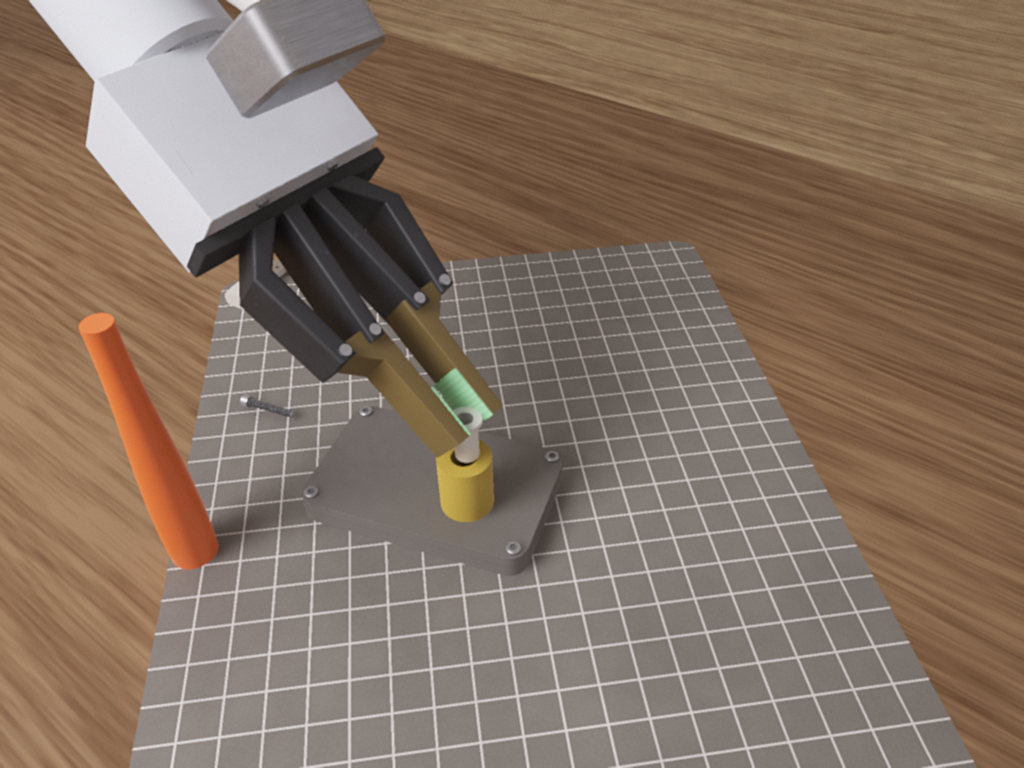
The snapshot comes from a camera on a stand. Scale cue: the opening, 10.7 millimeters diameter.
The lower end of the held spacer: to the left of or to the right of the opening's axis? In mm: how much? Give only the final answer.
right, 1 mm

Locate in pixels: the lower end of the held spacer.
[467, 453]

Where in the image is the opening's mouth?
[464, 456]

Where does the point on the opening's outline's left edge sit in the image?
[450, 457]

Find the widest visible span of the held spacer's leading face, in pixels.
24 px

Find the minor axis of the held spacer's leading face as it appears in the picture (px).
18 px

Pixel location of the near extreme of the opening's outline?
[464, 466]

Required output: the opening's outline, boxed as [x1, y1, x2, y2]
[450, 446, 477, 466]

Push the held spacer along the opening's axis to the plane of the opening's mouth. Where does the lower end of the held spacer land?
[467, 456]

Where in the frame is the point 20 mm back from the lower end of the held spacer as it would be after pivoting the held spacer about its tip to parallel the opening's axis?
[464, 418]

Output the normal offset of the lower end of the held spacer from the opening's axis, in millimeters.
1 mm
